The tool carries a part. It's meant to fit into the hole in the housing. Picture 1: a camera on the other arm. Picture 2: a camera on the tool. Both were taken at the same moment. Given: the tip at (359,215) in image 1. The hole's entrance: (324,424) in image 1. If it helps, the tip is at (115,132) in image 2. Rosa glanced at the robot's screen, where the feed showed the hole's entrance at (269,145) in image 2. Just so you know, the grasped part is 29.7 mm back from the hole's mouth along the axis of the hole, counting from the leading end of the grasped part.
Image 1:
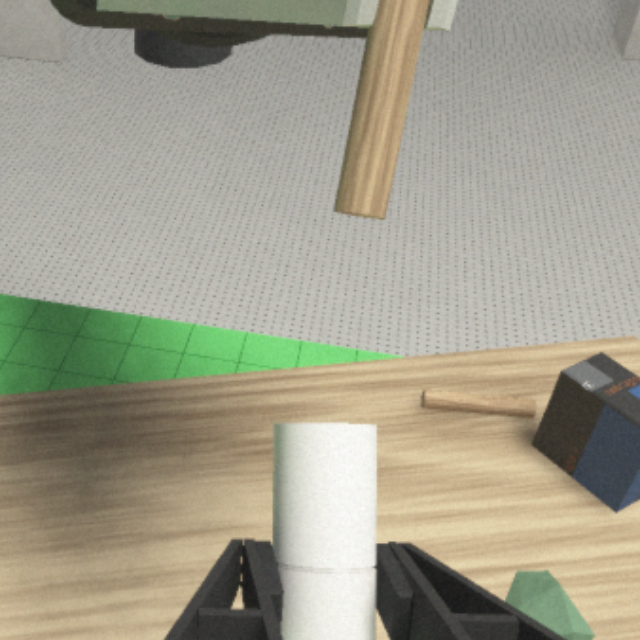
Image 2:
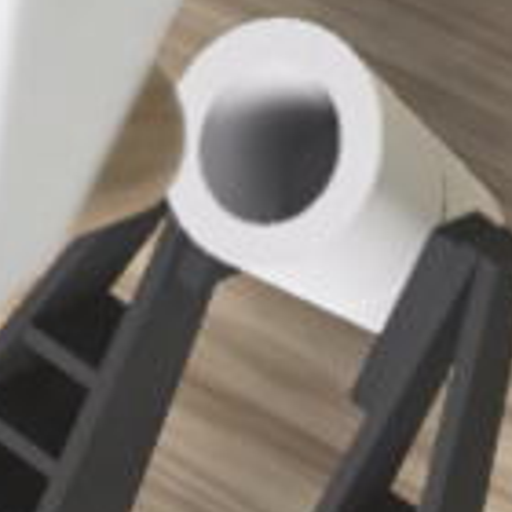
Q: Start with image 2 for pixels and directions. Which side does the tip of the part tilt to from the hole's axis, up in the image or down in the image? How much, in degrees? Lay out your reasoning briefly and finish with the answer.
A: Tip at (115,132)
10 mm back along its center line: (32,154)
If it were straight, that would be at (30,83)
The difference has a component of 68.2 px down in the image
At about 24.96 px/mm, that's 68.2 / 24.96 = 2.7 mm
Its tail end leans asin(2.7 / 10) = 16° that way, so its tip points up in the image
So: Up, 16°

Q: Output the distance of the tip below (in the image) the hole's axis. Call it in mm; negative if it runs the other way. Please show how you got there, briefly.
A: Tip at (115,132), hole at (269,145)
Gap along the axis ≈ 29.7 mm
Pushed straight in, it lands at (288,232)
Its miss has a component of 88.8 px down in the image
Scale that way ≈ 17.05 px/mm
Offset = 88.8 / 17.05 = 5.2 mm
So: 5.2
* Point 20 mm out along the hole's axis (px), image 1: (325,286)
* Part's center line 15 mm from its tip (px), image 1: (380,107)
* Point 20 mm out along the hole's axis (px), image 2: (158,66)
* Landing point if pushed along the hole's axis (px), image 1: (358,424)
